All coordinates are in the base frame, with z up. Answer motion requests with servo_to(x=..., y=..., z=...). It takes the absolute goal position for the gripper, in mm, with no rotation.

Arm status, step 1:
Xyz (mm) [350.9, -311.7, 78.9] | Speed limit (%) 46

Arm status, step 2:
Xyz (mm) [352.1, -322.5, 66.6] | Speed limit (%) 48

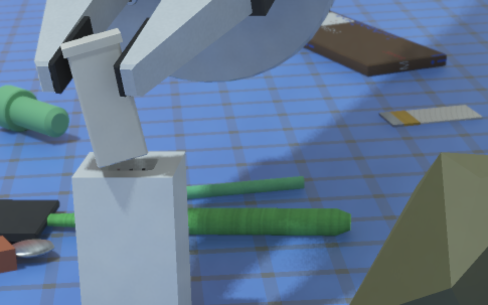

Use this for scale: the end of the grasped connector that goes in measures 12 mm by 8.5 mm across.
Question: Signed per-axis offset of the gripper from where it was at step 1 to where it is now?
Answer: [1.2, -10.8, -12.3]
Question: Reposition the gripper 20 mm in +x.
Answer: servo_to(x=372.1, y=-322.5, z=66.6)
